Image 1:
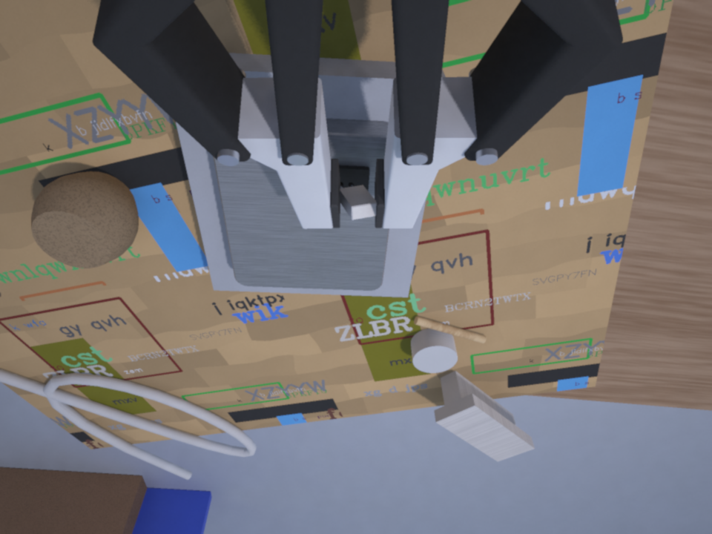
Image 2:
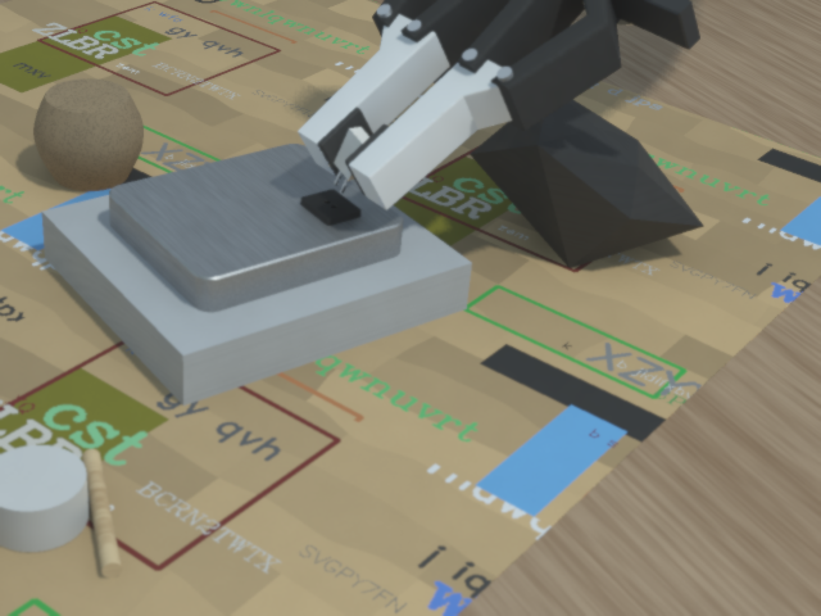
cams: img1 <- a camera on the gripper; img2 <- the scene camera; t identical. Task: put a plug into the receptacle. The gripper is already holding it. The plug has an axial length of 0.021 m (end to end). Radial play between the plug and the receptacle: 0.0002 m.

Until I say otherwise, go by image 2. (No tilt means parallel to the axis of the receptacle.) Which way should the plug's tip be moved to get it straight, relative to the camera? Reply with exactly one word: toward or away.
toward
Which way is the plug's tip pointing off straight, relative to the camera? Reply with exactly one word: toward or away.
away
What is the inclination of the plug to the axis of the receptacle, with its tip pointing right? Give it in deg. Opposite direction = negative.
-17.3
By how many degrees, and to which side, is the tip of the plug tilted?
17.3° to the left
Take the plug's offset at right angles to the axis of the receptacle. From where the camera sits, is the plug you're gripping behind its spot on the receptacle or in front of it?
Behind
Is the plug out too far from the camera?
Yes
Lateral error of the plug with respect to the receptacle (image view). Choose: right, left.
Right
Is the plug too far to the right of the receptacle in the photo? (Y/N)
Y
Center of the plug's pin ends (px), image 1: [345, 185]
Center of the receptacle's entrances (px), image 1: [345, 184]
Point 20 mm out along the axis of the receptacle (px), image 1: [344, 218]
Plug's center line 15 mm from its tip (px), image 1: [359, 203]
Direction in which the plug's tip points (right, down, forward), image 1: [-0.30, -0.53, 0.80]
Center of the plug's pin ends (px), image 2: [339, 187]
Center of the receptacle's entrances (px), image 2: [330, 203]
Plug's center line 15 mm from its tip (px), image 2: [356, 150]
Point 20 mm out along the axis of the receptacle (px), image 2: [334, 144]
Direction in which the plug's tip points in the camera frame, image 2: [-0.37, 0.70, 0.61]
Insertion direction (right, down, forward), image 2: [-0.08, 0.84, 0.54]
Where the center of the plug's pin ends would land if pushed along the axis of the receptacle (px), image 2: [338, 201]
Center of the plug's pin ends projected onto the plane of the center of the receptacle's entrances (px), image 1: [345, 177]
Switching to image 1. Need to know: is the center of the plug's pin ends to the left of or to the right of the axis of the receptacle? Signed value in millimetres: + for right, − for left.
-0.1
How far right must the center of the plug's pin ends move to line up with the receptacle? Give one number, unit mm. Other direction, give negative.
0.1
